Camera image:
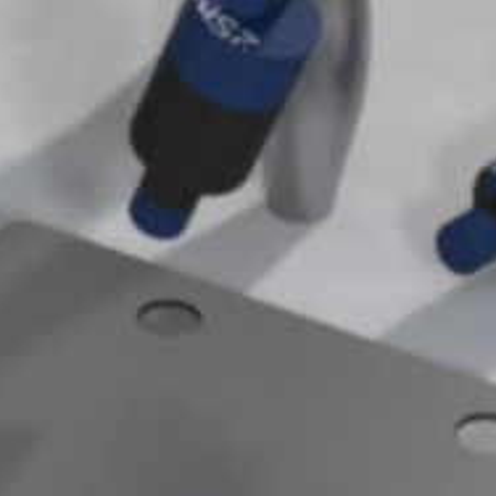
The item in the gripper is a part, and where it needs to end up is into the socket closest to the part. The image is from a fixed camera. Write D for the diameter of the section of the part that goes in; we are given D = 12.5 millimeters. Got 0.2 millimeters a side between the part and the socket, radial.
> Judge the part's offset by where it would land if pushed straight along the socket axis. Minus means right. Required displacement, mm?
-3.0 mm

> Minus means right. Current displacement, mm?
3.0 mm

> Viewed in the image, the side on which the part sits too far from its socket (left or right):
Left

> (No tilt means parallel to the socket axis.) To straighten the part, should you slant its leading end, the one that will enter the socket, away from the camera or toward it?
toward

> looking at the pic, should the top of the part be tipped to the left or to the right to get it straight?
left

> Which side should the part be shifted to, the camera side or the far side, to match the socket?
The far side, 3.8 mm.

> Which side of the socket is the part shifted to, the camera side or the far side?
The camera side, 3.8 mm.
